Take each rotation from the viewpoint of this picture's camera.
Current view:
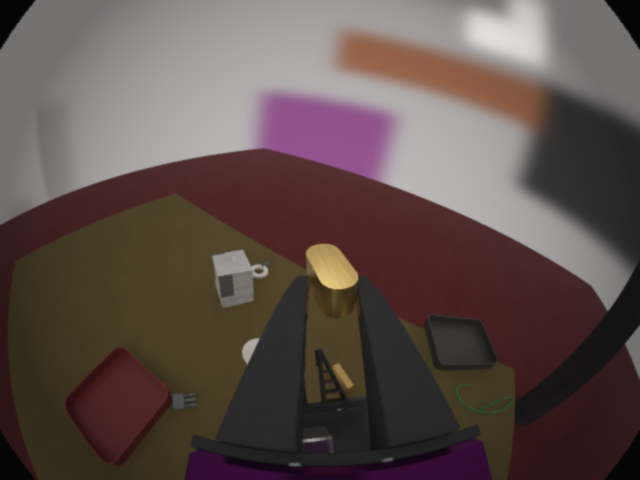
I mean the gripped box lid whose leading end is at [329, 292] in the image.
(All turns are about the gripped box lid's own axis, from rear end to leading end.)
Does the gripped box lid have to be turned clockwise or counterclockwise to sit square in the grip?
Clockwise
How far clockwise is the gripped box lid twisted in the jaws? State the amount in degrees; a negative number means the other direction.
-19
